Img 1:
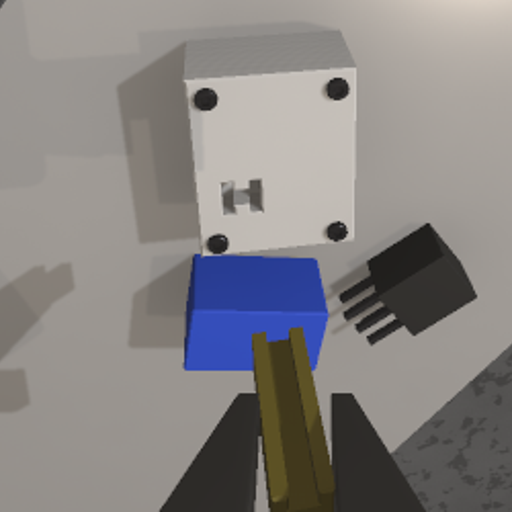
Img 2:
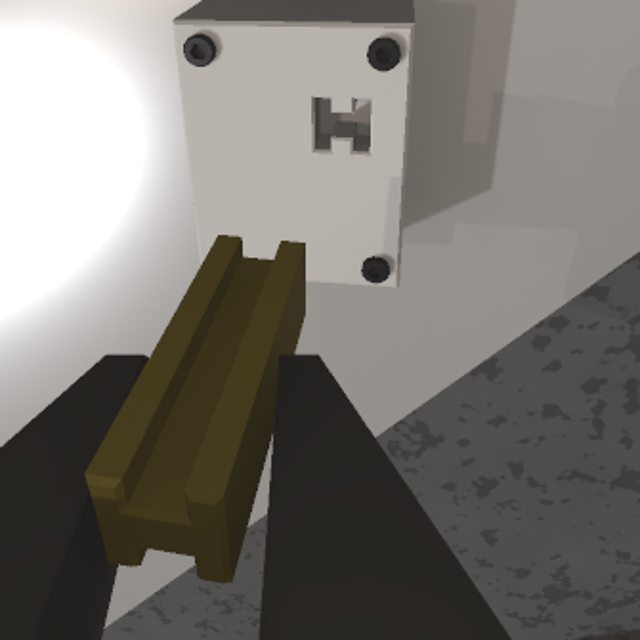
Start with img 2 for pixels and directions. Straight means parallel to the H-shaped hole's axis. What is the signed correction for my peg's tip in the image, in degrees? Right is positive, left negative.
-2°

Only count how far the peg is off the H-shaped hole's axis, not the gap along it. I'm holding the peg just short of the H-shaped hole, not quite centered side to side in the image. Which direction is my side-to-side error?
Leftward.

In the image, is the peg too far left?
Yes

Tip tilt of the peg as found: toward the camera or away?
As found, the tip is tilted 2° toward the camera.

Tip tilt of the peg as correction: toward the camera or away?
As correction, the tip should be tilted 2° away from the camera.

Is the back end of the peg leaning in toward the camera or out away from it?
away
